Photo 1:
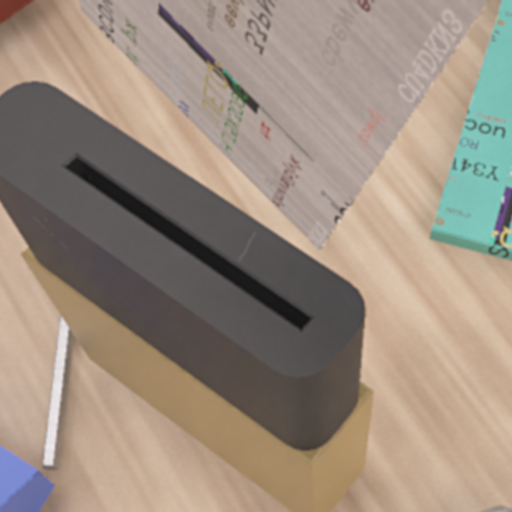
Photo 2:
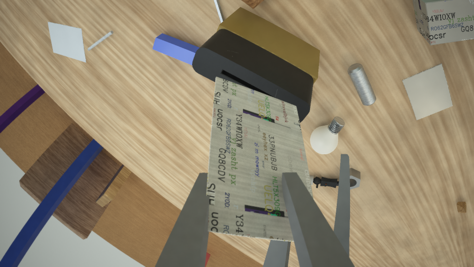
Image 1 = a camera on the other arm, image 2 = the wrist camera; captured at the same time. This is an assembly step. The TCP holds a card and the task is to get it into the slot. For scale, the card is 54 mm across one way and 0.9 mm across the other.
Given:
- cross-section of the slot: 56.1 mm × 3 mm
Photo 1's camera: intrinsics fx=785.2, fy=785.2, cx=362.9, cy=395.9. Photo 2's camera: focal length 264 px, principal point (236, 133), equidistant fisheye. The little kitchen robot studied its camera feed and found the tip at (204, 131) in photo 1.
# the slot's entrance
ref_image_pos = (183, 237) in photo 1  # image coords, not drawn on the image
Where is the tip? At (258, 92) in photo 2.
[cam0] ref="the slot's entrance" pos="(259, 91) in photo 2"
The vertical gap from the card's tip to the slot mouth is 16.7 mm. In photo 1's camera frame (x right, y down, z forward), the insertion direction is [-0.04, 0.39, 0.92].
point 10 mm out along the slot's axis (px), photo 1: (173, 203)
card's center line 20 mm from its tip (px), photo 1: (216, 63)
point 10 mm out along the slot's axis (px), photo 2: (255, 99)
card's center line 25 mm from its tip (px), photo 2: (261, 124)
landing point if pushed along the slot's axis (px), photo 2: (264, 78)
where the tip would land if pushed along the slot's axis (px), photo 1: (217, 195)
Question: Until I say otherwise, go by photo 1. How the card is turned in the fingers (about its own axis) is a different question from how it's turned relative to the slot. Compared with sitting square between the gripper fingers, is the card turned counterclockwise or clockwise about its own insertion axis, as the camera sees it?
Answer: Clockwise
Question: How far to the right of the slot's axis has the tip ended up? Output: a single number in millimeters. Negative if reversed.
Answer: 7.9
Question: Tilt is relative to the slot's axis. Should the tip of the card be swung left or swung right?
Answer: It should be swung right.
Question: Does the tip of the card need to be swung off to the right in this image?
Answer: Yes.
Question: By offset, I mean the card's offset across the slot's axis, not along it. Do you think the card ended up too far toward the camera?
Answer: No
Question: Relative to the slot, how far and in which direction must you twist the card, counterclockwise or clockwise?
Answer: Twist it 4° counterclockwise.
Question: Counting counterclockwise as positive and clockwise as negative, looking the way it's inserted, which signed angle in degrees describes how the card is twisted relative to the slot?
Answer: -4°
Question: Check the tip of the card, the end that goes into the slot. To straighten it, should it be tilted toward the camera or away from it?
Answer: Toward the camera
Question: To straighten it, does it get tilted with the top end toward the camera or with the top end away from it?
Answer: Top away
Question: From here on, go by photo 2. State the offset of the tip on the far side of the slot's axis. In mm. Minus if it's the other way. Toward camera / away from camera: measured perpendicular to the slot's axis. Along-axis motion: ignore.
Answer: -11.0
